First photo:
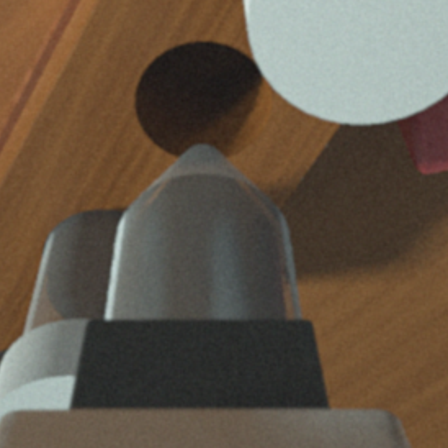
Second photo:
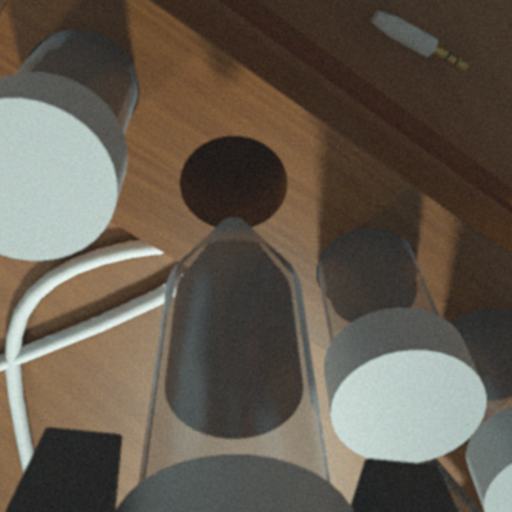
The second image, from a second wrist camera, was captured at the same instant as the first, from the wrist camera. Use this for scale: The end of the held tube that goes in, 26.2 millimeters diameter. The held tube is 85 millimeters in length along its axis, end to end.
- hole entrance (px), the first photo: (203, 103)
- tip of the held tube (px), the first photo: (202, 160)
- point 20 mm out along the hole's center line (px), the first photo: (203, 159)
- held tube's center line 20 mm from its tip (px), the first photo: (203, 231)
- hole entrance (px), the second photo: (233, 184)
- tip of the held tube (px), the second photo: (233, 229)
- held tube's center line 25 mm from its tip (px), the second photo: (233, 302)
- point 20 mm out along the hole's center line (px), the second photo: (233, 228)
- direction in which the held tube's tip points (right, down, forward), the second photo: [0.00, -0.43, 0.90]
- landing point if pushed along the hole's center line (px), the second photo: (233, 185)
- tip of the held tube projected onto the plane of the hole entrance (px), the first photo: (202, 103)
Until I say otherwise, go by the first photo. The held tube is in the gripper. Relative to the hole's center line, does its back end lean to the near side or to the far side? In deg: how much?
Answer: 0°
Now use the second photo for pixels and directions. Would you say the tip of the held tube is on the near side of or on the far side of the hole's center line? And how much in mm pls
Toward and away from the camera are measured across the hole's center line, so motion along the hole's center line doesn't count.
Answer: far side, 0.2 mm
